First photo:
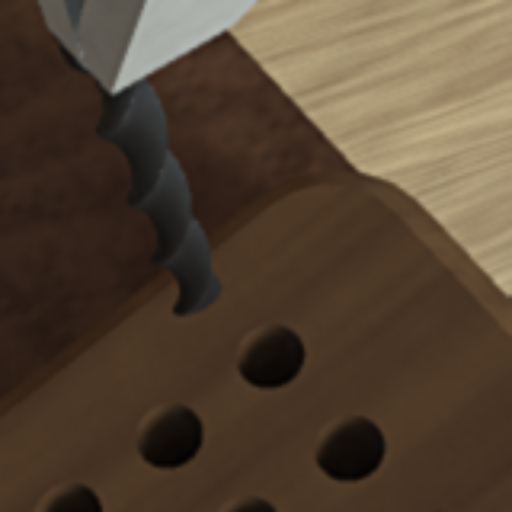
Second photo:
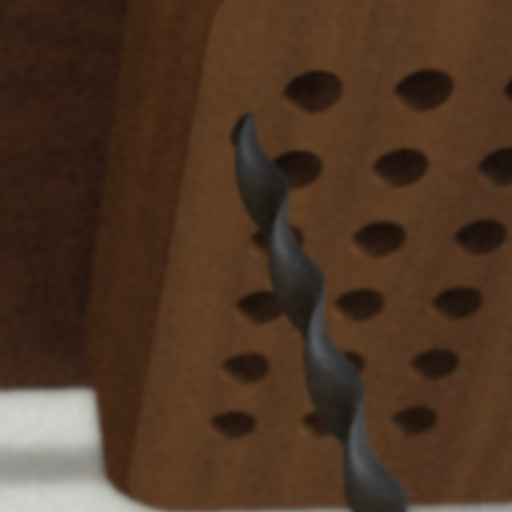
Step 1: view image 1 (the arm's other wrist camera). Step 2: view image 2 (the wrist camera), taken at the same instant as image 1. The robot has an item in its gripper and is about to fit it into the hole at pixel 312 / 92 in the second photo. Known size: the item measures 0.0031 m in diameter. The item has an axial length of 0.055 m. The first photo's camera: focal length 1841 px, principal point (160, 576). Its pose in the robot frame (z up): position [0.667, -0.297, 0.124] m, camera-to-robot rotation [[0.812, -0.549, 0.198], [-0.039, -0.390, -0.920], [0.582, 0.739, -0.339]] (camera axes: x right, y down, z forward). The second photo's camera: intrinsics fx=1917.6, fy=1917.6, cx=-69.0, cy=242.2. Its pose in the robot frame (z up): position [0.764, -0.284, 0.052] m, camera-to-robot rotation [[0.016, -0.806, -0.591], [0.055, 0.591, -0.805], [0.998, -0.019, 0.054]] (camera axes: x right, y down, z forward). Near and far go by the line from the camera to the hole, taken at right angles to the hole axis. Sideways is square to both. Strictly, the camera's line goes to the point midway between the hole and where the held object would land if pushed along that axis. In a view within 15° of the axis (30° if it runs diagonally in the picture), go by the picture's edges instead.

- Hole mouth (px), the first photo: (270, 356)
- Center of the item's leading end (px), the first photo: (197, 299)
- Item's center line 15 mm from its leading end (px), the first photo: (156, 193)
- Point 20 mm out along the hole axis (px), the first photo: (204, 192)
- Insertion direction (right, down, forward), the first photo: [0.21, 0.27, 0.94]
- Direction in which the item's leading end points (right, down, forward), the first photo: [0.15, 0.19, 0.97]
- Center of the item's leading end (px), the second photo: (242, 129)
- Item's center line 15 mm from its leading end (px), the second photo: (307, 307)
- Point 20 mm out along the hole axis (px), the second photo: (375, 334)
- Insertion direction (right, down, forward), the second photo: [-0.05, -0.75, 0.66]
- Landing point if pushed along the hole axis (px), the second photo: (238, 107)
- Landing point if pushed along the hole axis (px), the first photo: (203, 313)
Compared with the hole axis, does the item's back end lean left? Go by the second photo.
No
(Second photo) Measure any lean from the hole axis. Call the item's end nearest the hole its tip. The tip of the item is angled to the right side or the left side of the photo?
It is angled to the left side.
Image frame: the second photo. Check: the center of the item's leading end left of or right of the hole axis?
Left
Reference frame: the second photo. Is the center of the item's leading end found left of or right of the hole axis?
Left
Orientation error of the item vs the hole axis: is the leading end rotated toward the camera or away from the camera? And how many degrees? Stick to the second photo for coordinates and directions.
2 degrees toward
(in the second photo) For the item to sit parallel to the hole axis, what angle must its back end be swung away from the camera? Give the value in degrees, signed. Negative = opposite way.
-2
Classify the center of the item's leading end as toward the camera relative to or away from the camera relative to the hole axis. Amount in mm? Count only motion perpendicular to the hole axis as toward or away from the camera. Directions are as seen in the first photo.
4.2 mm away
